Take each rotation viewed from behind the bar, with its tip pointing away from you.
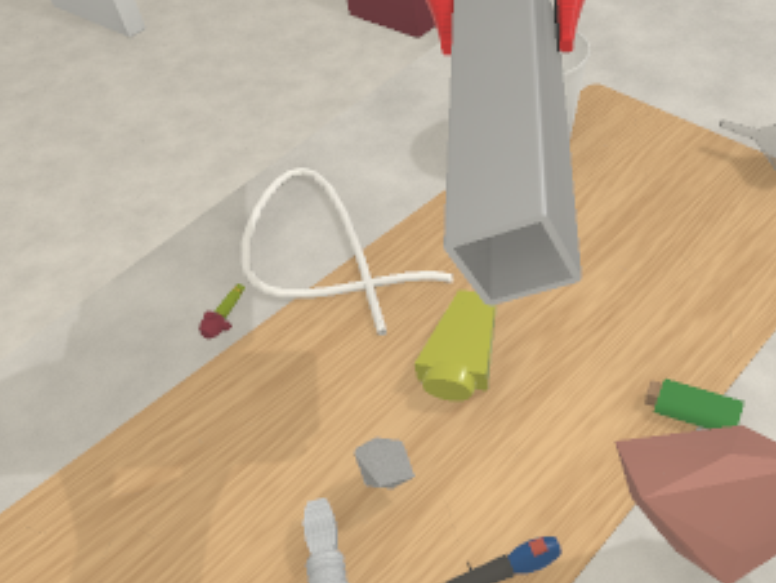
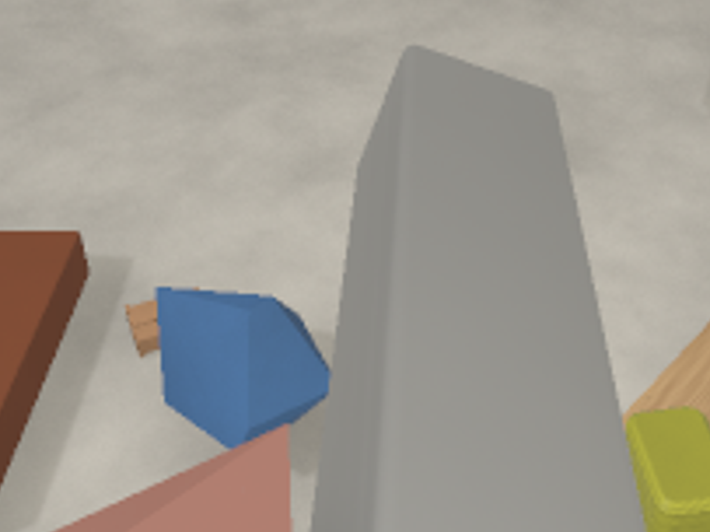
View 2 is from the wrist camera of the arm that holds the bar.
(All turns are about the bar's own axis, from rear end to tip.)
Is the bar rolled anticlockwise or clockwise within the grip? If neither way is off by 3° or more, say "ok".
clockwise

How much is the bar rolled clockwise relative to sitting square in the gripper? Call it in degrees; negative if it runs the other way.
+21
